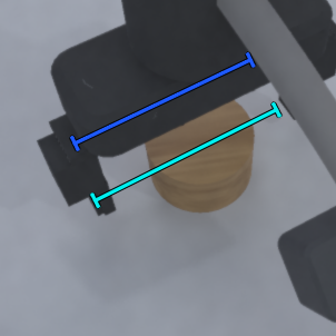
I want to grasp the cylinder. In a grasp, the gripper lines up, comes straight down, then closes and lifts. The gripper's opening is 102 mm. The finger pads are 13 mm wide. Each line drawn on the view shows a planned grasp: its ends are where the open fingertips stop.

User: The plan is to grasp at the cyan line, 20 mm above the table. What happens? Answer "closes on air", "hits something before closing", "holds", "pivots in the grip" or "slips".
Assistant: holds
